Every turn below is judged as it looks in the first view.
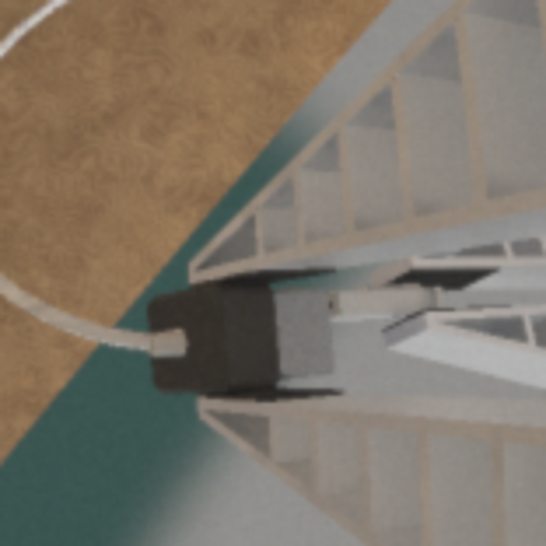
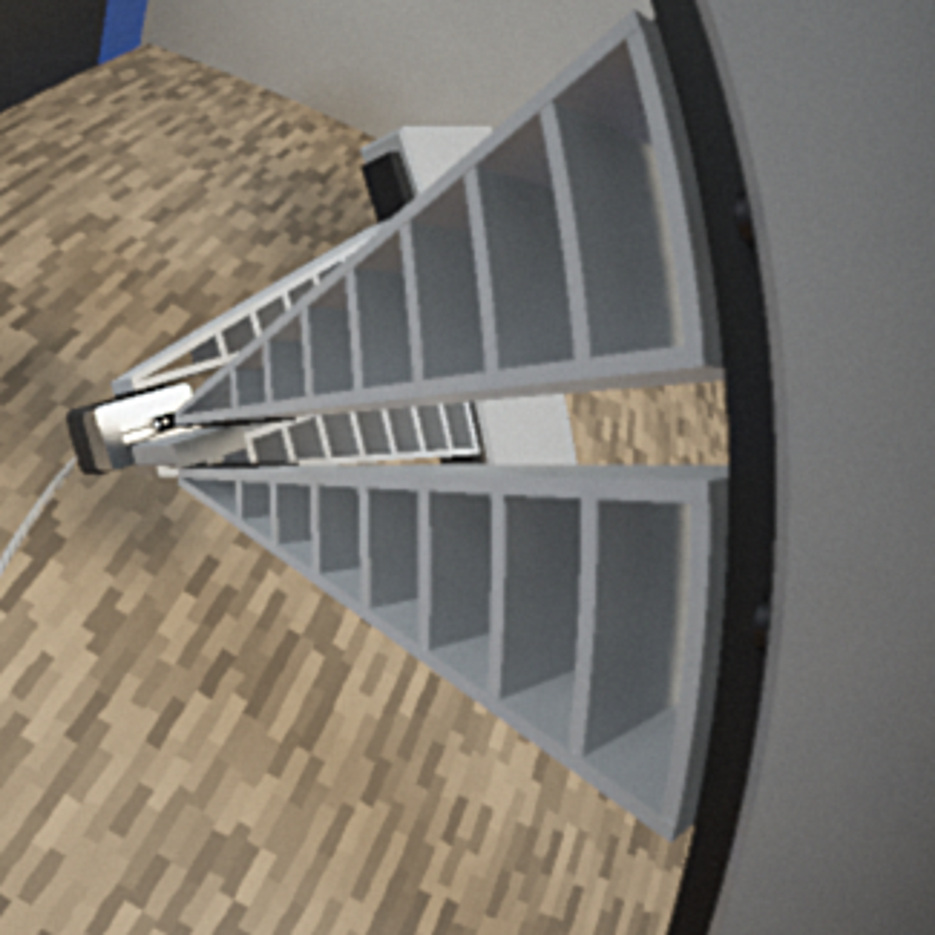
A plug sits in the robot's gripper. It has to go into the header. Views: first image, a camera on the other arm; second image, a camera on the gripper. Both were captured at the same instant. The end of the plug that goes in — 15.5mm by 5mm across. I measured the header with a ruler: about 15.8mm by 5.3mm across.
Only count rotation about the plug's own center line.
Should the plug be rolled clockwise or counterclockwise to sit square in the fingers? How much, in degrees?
counterclockwise, 13°
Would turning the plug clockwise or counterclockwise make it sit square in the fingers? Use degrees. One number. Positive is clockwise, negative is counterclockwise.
-13
